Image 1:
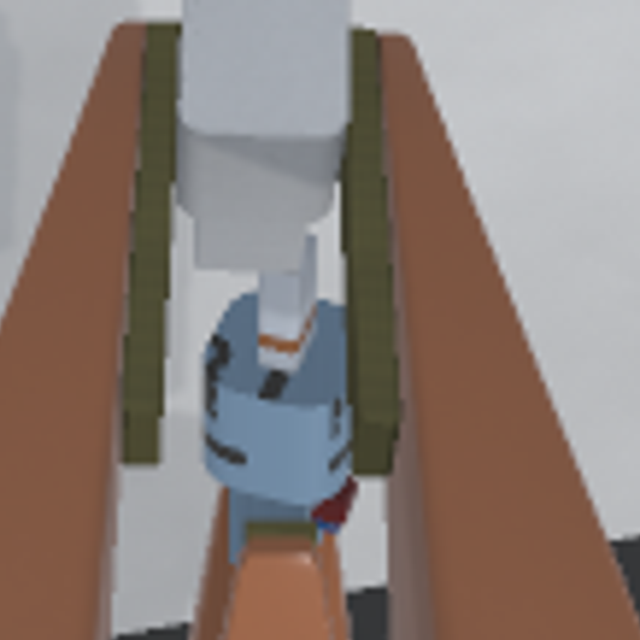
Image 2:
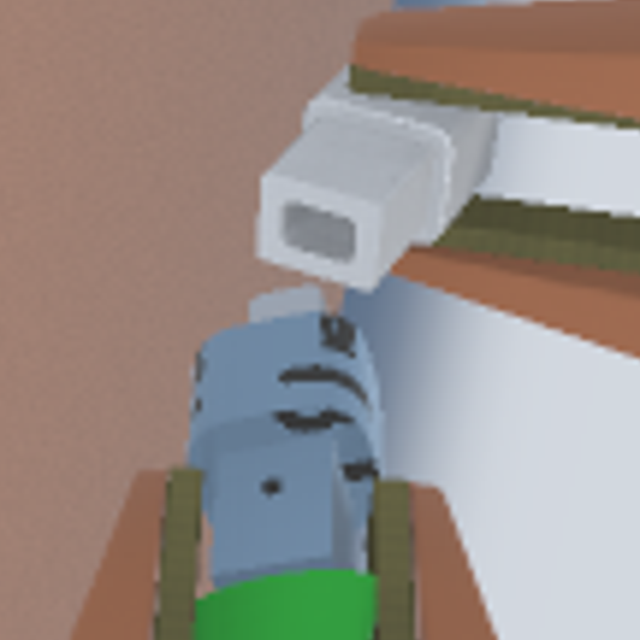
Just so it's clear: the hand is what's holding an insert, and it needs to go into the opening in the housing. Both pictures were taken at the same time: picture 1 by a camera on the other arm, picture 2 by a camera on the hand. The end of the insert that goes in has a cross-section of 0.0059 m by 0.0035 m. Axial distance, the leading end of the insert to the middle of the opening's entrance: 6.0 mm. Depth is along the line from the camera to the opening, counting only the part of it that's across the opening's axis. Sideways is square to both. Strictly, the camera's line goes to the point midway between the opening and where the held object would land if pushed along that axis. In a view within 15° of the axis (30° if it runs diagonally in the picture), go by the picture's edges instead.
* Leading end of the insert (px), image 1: (289, 252)
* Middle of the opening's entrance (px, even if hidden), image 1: (248, 210)
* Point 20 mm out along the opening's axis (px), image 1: (237, 314)
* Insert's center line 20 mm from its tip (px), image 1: (283, 430)
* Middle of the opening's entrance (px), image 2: (318, 232)
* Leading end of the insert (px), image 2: (289, 306)
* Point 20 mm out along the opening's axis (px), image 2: (207, 354)
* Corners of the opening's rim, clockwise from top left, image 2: (282, 198), (358, 220), (352, 265), (279, 243)
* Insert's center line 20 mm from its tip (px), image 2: (286, 467)
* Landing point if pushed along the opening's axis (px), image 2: (320, 271)
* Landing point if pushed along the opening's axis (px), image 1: (294, 218)
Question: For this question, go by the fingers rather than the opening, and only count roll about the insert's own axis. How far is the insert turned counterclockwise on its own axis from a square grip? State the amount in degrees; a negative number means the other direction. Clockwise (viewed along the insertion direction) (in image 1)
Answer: 18
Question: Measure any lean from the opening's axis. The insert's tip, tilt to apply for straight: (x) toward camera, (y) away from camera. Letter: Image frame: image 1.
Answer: x
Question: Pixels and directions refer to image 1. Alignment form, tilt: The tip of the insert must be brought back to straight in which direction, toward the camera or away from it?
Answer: The tip must be brought back 24° toward the camera.
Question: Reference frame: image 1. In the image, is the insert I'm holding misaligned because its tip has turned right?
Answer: No
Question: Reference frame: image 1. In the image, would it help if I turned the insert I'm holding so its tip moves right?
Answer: Yes
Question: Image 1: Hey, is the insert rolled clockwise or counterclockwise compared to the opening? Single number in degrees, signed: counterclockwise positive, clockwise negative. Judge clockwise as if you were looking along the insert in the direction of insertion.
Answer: 18
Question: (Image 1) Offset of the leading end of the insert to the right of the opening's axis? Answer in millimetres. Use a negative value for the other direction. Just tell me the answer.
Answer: 3.6
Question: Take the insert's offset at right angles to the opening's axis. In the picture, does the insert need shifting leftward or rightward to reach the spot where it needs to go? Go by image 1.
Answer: It needs shifting leftward.
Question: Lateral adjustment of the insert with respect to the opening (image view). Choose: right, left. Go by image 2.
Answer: Left
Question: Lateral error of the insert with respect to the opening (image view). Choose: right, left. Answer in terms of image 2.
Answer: Right
